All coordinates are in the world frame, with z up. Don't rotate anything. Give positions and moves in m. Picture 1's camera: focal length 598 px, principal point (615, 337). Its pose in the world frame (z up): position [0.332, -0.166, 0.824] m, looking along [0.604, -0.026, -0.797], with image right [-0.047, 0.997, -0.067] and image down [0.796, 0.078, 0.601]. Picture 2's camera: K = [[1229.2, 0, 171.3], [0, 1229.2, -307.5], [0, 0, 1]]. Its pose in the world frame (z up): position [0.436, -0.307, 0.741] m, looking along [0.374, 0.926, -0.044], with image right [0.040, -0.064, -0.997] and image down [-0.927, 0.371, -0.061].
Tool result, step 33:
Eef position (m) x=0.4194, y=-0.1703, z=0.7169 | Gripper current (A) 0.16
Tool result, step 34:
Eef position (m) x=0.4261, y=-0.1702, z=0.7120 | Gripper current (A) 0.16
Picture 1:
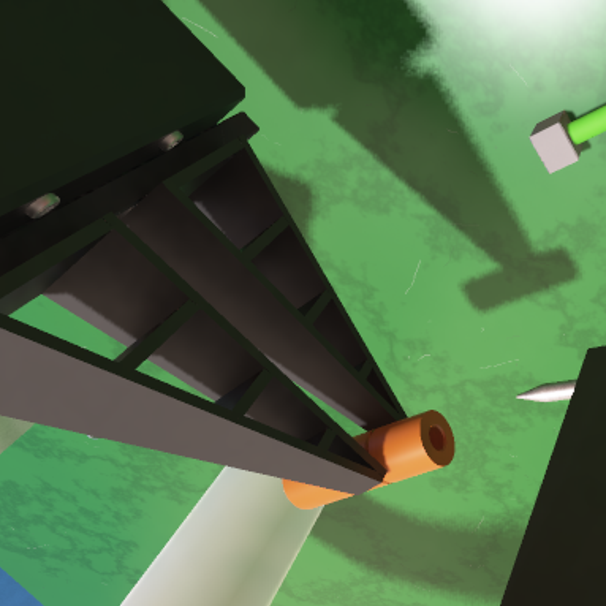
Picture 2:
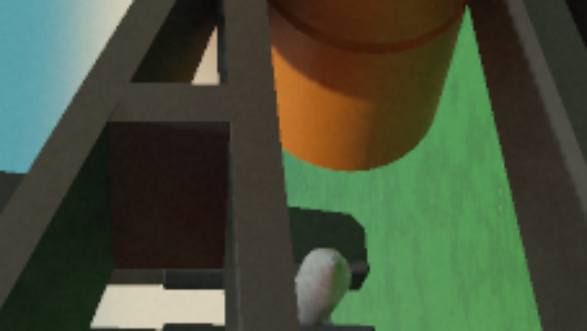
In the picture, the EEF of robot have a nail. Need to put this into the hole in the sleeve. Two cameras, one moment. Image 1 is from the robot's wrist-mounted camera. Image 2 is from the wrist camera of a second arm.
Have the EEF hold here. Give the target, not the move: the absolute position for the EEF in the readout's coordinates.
x=0.4261, y=-0.1702, z=0.7120

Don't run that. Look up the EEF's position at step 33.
x=0.4194, y=-0.1703, z=0.7169

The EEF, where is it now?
x=0.4261, y=-0.1702, z=0.7120
